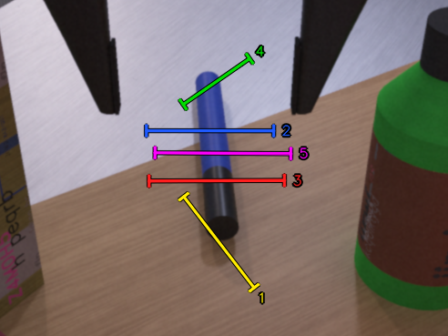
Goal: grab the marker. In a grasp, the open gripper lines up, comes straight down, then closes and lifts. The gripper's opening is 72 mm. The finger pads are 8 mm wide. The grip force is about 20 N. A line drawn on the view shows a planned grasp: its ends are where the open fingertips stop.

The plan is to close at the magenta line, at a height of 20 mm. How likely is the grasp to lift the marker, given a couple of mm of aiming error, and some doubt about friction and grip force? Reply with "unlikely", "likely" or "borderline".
unlikely
